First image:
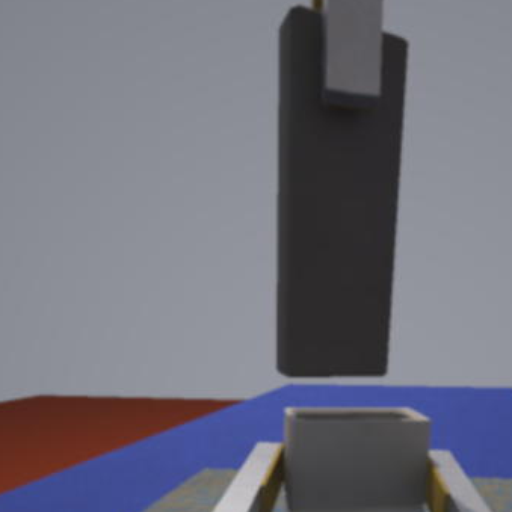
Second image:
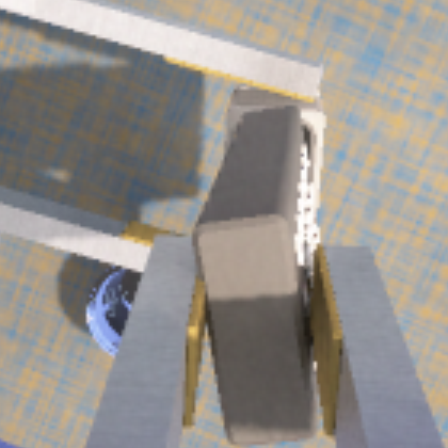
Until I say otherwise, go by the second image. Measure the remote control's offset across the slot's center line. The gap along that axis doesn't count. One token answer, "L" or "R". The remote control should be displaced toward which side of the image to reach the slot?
L
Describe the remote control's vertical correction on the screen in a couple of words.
Move it down
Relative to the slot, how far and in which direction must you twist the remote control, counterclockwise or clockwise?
Twist it 12° clockwise.
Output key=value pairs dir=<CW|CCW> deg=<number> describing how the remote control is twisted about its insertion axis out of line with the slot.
dir=CCW deg=12
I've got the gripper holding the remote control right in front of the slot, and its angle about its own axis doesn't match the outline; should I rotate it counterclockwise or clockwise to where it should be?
Rotate it 12° clockwise.
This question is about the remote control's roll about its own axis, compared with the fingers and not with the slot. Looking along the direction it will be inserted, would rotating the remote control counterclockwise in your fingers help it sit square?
No
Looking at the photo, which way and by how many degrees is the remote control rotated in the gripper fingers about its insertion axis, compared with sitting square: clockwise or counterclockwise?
counterclockwise, 12°
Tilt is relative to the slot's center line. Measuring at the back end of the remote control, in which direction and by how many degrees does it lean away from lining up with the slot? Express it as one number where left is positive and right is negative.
+2°
